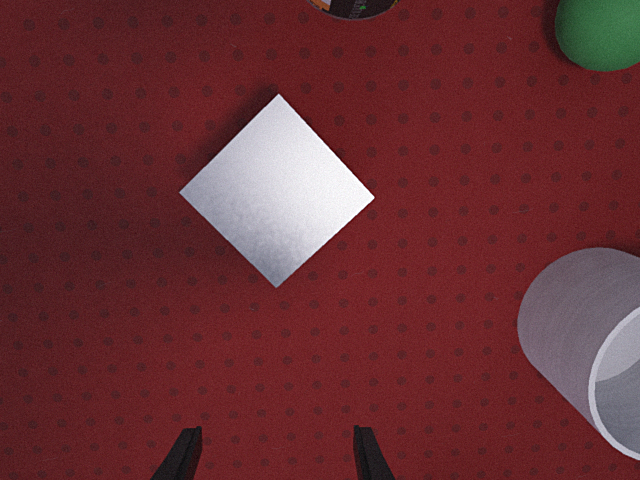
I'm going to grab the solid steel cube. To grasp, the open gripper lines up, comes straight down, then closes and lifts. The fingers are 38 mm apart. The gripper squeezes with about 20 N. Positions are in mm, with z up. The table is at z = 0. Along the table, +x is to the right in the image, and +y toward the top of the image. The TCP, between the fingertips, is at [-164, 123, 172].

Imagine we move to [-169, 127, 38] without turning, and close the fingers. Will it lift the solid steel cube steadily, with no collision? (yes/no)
no

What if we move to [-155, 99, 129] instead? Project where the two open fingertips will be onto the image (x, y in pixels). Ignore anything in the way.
[255, 421] and [363, 420]

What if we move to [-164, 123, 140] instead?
[222, 375] and [342, 375]

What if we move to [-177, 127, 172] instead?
[150, 423] and [303, 422]

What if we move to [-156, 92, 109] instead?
[257, 407] and [354, 406]
